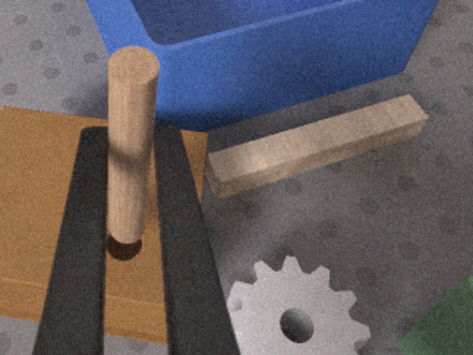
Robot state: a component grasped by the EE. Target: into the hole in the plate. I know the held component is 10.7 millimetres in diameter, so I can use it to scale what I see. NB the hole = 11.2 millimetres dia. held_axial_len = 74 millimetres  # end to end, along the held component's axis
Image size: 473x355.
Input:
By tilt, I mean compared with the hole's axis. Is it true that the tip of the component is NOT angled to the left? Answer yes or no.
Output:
no
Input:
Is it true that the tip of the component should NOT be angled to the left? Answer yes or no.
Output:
yes
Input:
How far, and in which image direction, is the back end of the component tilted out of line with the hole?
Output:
2° to the right
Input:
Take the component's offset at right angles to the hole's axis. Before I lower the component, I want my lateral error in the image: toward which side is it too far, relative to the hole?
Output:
The right.
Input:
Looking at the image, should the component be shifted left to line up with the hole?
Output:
Yes
